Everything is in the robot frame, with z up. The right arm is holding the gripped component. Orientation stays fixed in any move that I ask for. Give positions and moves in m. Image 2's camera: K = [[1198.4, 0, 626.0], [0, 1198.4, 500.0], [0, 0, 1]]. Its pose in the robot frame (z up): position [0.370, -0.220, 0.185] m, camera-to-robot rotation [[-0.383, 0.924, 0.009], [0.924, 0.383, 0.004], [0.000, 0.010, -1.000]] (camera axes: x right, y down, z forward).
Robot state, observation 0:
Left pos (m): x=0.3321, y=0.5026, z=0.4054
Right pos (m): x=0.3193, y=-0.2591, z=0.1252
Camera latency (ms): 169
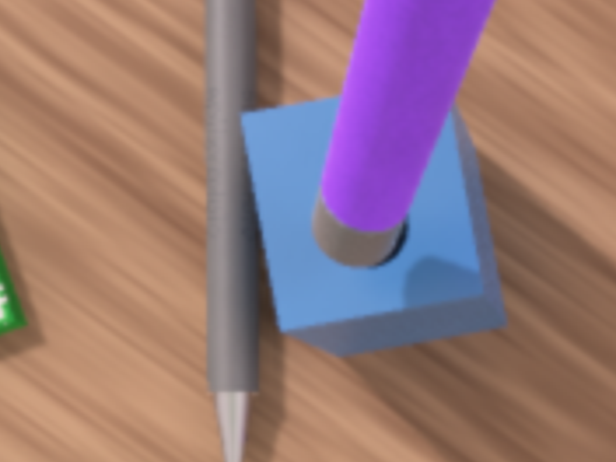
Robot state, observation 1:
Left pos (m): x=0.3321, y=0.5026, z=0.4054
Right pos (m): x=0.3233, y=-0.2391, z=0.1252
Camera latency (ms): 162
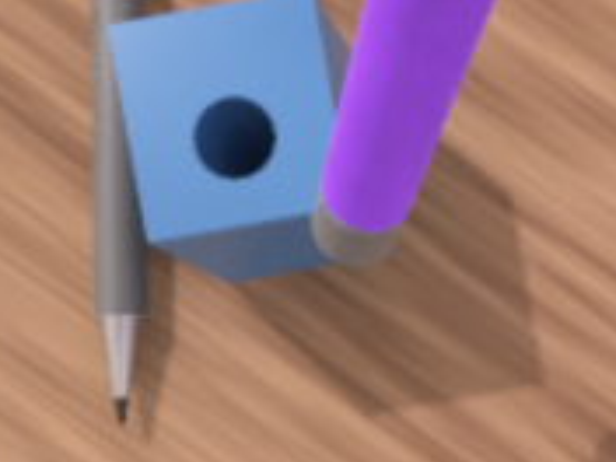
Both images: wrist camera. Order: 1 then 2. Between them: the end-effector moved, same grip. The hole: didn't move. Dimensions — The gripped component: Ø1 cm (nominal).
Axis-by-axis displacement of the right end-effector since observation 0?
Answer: x=0.0040, y=0.0200, z=0.0000
